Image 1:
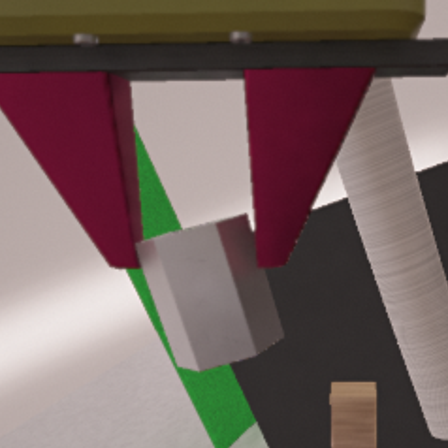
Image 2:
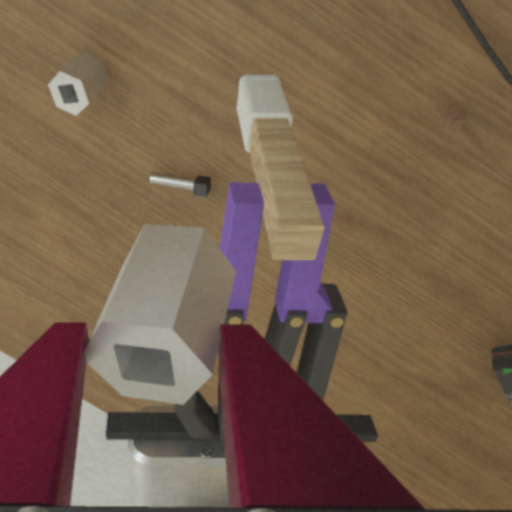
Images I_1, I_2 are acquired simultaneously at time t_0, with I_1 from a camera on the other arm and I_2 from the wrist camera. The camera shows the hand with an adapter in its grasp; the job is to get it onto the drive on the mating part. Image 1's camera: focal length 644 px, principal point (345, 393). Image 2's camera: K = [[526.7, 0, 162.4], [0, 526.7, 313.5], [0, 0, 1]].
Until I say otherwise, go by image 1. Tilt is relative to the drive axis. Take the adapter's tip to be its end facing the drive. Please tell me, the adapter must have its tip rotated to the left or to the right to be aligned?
To the left.
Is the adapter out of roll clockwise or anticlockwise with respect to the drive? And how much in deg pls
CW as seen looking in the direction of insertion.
Anticlockwise, 7°
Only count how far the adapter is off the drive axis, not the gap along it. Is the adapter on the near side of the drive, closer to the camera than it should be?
No
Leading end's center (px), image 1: (231, 351)
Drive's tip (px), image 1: (353, 388)
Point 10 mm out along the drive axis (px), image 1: (353, 354)
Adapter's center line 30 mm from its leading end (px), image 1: (196, 246)
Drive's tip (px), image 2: (297, 243)
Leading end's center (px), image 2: (178, 265)
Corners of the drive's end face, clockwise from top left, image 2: (279, 224), (325, 225), (314, 260), (271, 259)
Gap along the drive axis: 1.11 cm
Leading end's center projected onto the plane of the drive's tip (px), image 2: (178, 239)
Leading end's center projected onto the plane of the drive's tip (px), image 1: (234, 389)
